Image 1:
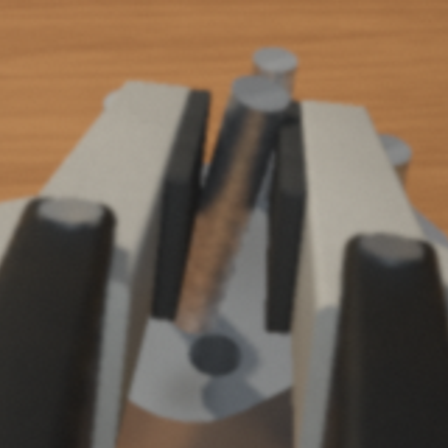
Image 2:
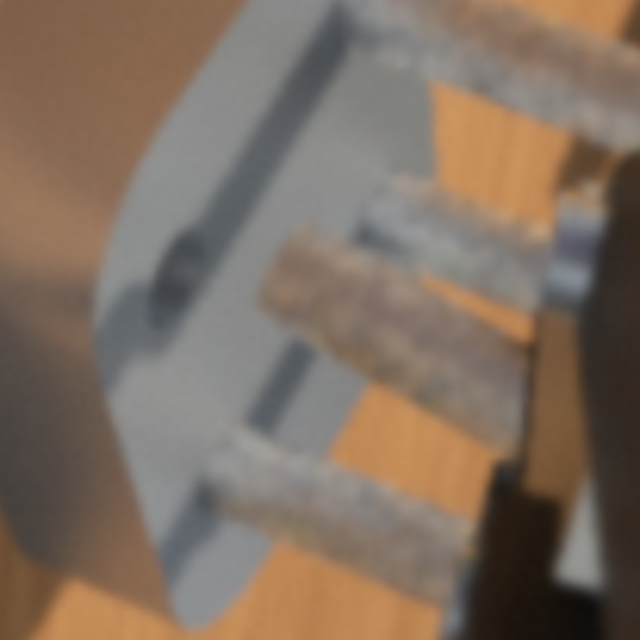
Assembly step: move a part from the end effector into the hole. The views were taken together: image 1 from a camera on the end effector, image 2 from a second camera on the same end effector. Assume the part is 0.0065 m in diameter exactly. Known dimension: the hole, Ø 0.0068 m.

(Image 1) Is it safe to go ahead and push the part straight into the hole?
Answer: No. Tilt the part's rear end 8.4° left, pivoting on its tip. Shift the part 3 mm right. Then push it straight in.

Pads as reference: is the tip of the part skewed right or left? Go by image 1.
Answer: left

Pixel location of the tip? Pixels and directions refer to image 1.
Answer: (193, 312)

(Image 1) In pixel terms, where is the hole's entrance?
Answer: (215, 354)

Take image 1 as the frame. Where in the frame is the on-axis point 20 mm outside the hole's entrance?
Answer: (229, 230)

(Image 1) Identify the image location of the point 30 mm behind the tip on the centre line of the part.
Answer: (253, 117)

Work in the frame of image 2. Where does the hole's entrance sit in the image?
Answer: (177, 275)

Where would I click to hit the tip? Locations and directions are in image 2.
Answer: (286, 268)

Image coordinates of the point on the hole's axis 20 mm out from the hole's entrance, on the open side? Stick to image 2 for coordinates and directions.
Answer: (473, 396)

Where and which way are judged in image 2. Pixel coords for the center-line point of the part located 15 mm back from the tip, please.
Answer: (501, 392)

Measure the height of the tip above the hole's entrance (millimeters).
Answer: 7 mm

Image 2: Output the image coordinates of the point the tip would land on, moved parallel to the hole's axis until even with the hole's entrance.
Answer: (186, 227)

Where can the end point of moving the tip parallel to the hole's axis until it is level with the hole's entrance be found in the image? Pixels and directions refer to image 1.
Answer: (189, 353)
